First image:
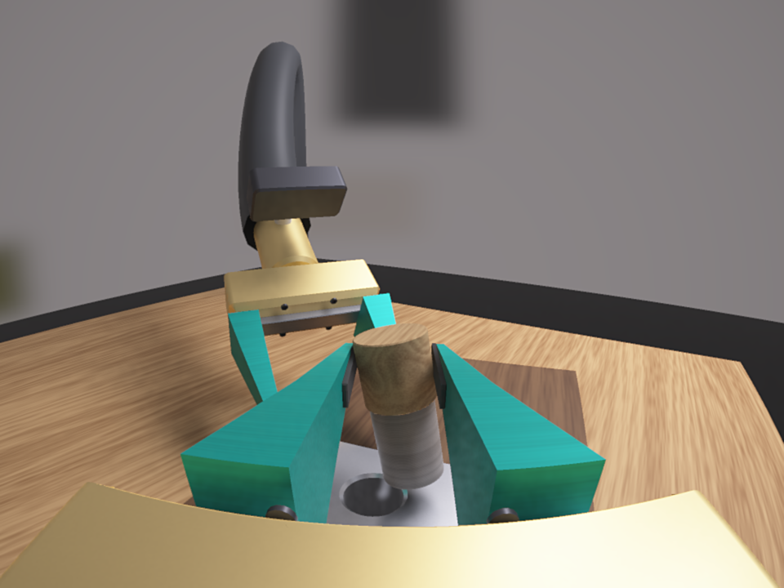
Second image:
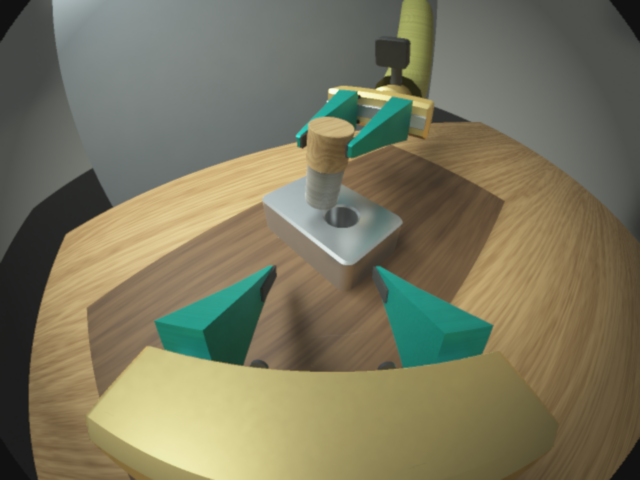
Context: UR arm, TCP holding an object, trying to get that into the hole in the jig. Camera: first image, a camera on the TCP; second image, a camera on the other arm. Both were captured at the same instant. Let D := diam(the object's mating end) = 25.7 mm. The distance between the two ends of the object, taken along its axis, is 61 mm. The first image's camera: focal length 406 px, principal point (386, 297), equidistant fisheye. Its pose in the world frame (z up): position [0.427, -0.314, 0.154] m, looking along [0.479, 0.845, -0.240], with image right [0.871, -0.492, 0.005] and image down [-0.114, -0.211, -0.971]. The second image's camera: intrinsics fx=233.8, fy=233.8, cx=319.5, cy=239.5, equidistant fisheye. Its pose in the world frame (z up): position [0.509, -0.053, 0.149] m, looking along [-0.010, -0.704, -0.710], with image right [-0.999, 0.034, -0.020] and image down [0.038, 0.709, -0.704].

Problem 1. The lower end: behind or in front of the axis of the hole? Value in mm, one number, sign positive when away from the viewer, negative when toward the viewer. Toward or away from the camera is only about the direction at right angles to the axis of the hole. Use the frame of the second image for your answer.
+6
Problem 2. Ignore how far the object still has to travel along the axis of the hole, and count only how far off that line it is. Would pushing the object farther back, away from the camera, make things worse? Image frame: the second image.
Yes
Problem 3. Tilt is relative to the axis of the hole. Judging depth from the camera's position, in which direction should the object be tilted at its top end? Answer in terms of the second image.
Away from the camera's position
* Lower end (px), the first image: (413, 471)
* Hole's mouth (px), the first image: (373, 493)
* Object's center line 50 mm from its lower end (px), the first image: (394, 361)
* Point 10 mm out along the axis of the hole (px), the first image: (373, 476)
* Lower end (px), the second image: (321, 197)
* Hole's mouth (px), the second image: (341, 215)
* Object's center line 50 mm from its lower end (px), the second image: (329, 141)
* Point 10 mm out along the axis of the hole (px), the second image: (342, 205)
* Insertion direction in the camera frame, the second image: [0.02, 0.70, 0.71]
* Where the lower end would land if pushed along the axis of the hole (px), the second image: (321, 210)
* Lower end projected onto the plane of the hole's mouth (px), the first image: (412, 492)
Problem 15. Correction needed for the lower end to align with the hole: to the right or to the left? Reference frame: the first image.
Left
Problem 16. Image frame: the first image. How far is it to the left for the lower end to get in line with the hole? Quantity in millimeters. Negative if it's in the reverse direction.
+17
